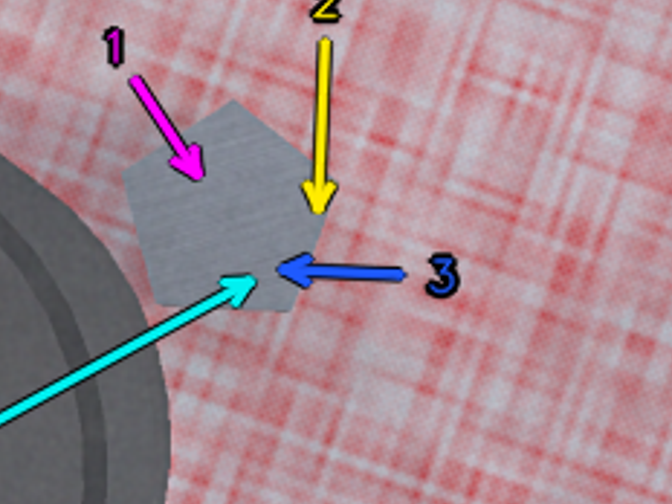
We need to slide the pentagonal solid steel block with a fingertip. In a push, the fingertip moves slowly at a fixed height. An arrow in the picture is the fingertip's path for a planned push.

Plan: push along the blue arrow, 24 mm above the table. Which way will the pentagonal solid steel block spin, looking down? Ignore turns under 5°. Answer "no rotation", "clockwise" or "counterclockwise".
clockwise
